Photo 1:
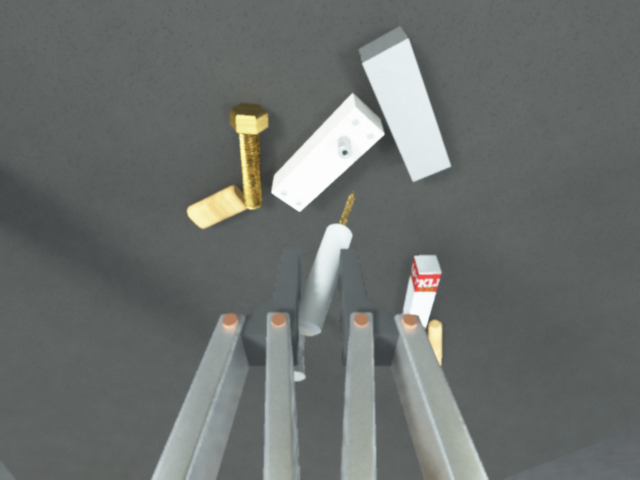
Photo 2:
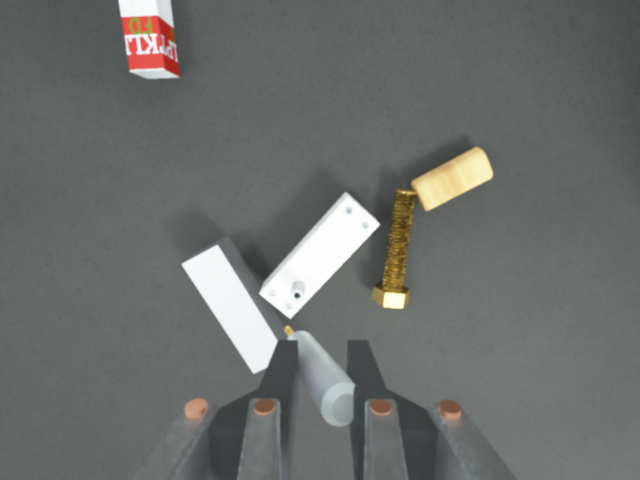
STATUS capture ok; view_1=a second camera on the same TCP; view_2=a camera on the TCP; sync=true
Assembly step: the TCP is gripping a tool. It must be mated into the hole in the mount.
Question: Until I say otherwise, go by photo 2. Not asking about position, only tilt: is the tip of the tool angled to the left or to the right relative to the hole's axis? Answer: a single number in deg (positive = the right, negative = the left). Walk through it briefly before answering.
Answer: Tip at (285, 326)
50 mm back along its center line: (319, 372)
If it were straight, that would be at (269, 405)
The difference has a component of 43.1 px to the right
At about 3.32 px/mm, that's 43.1 / 3.32 = 13.0 mm
Its tail end leans asin(13.0 / 50) = 15° that way, so its tip points to the left
Final answer: -15
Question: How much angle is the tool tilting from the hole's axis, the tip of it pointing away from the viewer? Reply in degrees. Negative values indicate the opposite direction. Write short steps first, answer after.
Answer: Tip at (285, 326)
50 mm back along its center line: (319, 372)
If it were straight, that would be at (269, 405)
The difference has a component of 34.4 px toward the viewer
At about 2.9 px/mm, that's 34.4 / 2.9 = 11.9 mm
Its tail end leans asin(11.9 / 50) = 14° that way, so its tip points away from the viewer
Final answer: +14
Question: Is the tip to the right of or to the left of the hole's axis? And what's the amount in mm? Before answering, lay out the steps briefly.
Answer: Tip at (285, 326), hole at (296, 295)
Gap along the axis ≈ 34.5 mm
Pushed straight in, it lands at (292, 295)
Its miss has a component of 4.7 px to the left
Scale that way ≈ 1.91 px/mm
Offset = 4.7 / 1.91 = 2.5 mm
Final answer: 2.5 mm left
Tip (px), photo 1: (354, 191)
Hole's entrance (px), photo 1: (345, 153)
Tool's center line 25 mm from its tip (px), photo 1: (339, 232)
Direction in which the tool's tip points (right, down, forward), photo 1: [0.30, -0.78, 0.55]
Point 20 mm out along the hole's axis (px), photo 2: (294, 312)
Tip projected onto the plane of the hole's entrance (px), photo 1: (349, 153)
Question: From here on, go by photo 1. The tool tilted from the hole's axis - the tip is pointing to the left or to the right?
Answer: Right
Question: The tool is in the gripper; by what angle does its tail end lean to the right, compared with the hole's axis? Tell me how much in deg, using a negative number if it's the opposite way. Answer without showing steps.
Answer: -19
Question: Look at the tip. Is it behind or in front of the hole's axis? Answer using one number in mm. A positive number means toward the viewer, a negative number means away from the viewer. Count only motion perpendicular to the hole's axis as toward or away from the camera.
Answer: -0.6
